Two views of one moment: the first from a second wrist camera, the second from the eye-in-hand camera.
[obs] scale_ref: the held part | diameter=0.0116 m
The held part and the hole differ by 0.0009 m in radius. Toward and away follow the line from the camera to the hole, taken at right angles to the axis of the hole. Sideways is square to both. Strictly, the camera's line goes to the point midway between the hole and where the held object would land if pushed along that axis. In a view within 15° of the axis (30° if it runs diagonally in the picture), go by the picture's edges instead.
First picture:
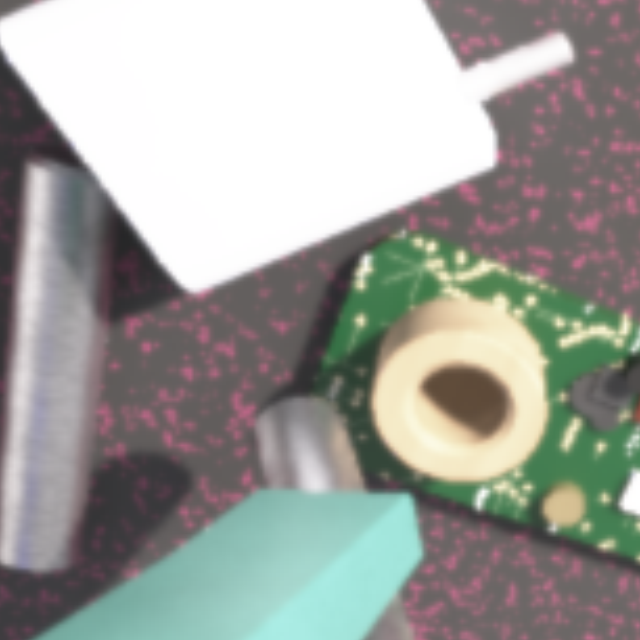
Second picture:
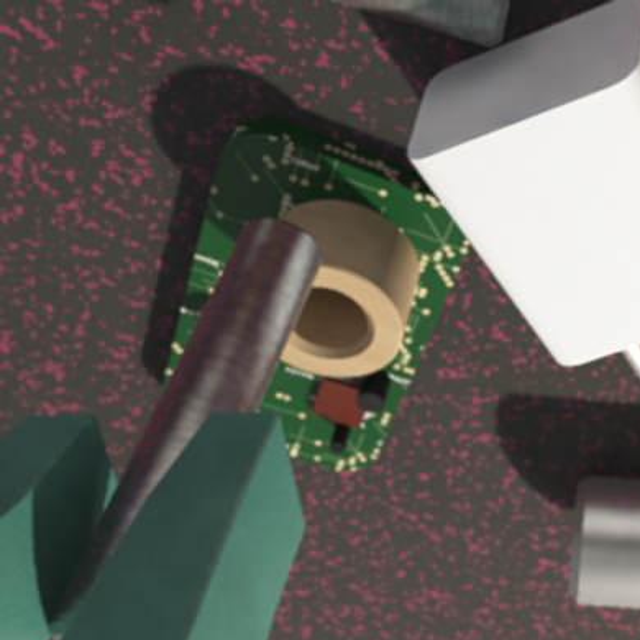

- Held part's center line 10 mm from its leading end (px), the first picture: (309, 466)
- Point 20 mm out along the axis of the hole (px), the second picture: (295, 409)
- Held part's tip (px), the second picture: (285, 240)

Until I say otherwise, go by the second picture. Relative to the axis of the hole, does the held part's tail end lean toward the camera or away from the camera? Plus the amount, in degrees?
15° away
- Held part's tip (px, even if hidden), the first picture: (299, 428)

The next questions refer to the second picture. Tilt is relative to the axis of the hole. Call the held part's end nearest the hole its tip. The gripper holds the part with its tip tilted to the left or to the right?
The tip is tilted to the right.

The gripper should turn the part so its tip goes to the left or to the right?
So the tip goes to the left.
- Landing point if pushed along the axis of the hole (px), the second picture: (295, 215)

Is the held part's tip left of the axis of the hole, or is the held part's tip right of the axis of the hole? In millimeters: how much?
9 mm left
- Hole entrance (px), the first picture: (460, 409)
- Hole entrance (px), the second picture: (324, 323)
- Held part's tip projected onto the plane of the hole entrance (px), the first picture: (304, 412)
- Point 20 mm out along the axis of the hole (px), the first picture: (458, 463)

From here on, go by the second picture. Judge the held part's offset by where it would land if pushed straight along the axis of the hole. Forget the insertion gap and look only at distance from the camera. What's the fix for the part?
Move it away from the camera.

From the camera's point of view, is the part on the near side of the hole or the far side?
The near side.
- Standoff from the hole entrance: 6 mm

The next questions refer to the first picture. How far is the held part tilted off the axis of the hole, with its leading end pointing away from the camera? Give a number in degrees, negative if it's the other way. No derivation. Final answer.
-6

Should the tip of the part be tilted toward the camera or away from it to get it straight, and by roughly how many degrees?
Away from the camera, 6°
